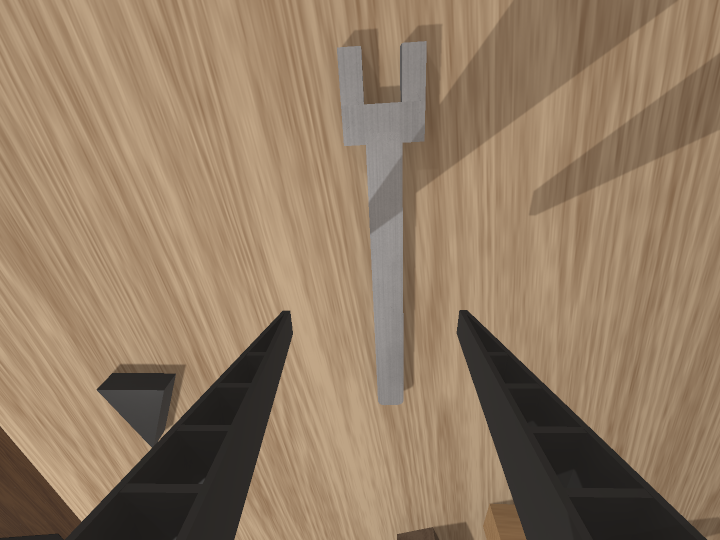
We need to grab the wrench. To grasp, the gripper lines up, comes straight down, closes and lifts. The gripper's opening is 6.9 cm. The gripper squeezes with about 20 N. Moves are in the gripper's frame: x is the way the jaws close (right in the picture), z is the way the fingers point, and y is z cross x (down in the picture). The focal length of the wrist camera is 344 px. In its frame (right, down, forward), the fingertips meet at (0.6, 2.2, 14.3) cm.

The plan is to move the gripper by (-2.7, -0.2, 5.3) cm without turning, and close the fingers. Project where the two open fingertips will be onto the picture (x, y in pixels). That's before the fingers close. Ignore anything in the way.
(262, 266) and (386, 265)

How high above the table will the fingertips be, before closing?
0.1 cm

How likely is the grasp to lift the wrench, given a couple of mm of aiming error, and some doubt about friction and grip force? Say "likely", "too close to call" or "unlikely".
unlikely
